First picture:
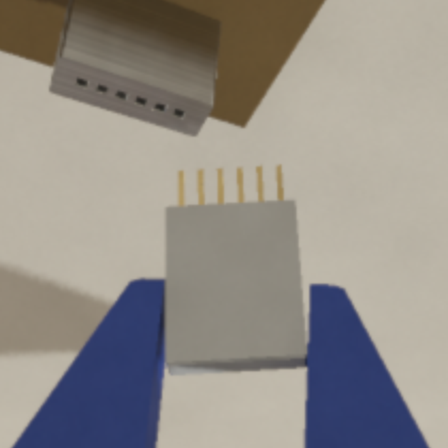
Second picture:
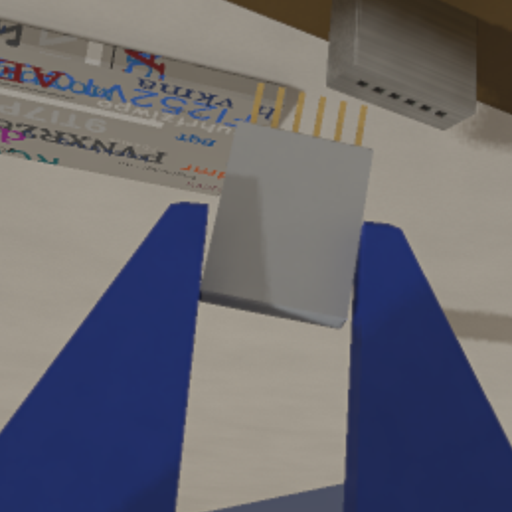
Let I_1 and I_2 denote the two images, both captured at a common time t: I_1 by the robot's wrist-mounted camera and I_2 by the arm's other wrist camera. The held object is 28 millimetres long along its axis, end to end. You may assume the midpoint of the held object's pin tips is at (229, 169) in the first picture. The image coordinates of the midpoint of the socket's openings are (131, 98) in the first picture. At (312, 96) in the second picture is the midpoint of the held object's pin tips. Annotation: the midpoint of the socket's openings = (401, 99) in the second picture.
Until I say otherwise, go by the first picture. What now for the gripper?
Tilt the held object's rear end 6° left, pivoting on its tip. Roll it 25° clockwise, as seen from its rear end. Move the held object 14 mm left and 5 mm toward the camera. Then push it straight in.
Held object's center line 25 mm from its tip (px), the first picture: (236, 344)
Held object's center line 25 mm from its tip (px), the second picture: (276, 287)
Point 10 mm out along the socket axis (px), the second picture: (399, 169)
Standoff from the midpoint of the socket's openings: 5 mm
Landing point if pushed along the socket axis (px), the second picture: (315, 59)
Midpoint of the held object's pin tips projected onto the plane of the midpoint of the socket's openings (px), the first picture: (232, 138)
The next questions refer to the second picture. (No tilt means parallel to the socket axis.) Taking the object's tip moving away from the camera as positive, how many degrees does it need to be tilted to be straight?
-3°
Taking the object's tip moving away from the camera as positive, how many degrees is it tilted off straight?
3°
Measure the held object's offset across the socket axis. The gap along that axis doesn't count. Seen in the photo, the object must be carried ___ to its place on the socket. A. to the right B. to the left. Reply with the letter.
A
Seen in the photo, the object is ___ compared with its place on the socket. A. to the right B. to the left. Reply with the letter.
B
